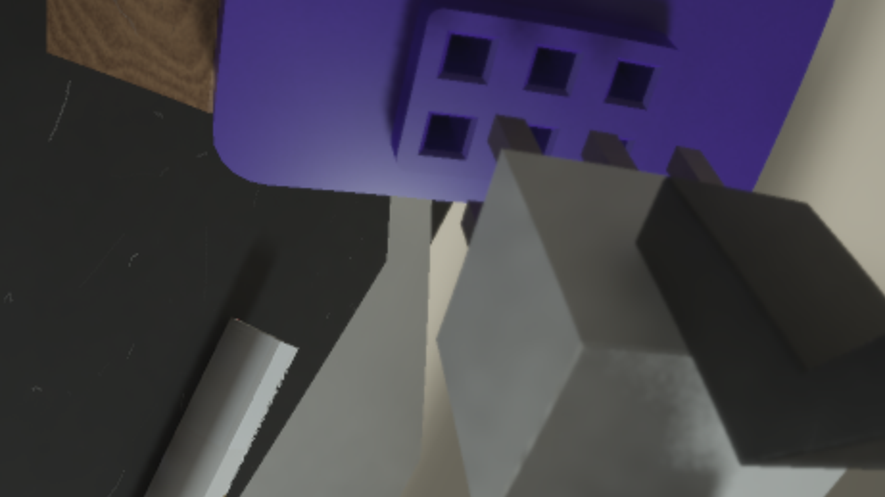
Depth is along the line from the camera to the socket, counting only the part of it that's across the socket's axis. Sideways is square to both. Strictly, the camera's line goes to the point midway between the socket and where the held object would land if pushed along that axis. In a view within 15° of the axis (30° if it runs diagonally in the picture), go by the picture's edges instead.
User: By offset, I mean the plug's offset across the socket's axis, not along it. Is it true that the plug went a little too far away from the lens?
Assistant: Yes
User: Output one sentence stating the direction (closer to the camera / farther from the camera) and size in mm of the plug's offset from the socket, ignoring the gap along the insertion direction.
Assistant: The plug is 0.8 mm farther from the camera.
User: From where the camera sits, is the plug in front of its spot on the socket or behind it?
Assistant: behind
